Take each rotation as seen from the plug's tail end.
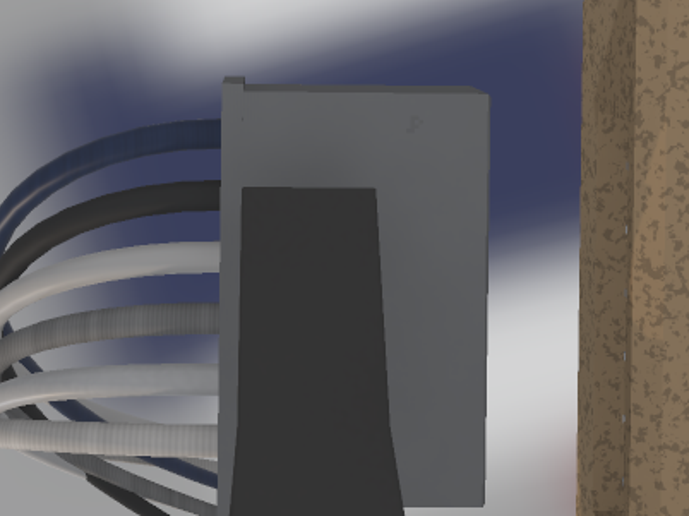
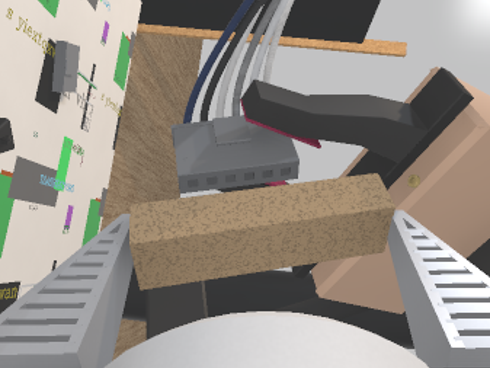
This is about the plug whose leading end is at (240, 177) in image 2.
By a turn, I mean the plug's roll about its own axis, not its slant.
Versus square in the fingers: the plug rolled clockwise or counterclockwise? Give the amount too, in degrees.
31° clockwise
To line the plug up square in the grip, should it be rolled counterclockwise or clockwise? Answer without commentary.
counterclockwise
